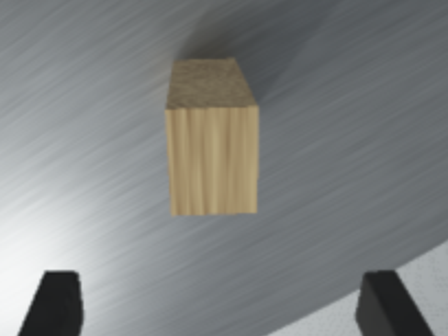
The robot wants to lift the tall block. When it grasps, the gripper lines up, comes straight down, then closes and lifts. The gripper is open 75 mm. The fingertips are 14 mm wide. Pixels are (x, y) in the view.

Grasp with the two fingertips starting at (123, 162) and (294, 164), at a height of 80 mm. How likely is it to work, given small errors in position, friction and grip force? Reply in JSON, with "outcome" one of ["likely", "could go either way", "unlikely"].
{"outcome": "likely"}
